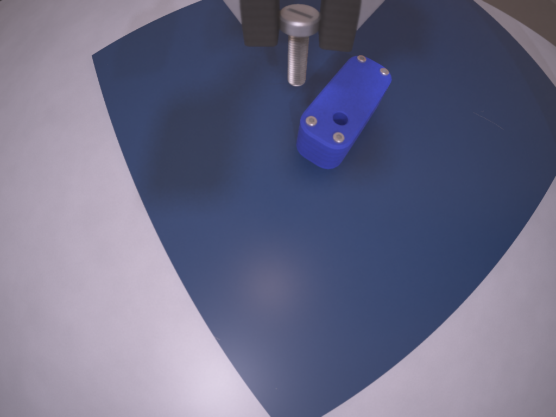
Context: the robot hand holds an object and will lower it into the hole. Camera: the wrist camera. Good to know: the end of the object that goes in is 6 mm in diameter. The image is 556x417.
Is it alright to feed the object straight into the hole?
No. Tilt the object's back end 3 degrees right, pivoting on its bottom. Move the object 2.0 cm right and 0.9 cm to the far side. Then slide it straight in.
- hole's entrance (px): [340, 118]
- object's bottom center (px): [296, 80]
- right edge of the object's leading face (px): [305, 82]
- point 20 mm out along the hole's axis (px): [352, 88]
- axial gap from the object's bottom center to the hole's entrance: 2.6 cm
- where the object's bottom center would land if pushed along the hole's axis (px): [291, 121]
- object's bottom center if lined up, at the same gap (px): [356, 78]
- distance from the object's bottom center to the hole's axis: 2.1 cm
